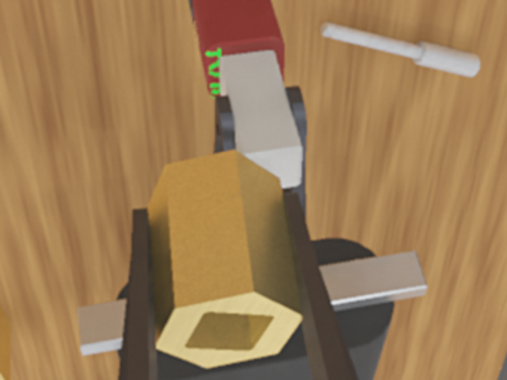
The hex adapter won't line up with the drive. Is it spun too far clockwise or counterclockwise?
It's spun 19.3° too far clockwise.
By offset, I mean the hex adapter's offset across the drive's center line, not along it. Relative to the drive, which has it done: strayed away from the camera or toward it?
toward
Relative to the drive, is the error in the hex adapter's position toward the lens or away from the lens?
Toward the lens
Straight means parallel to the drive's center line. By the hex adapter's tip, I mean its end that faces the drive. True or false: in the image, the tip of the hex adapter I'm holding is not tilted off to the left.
True
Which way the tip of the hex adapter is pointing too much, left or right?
It points too much to the right.
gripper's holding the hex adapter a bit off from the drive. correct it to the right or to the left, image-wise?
to the right
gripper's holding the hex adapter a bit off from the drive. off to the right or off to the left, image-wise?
to the left
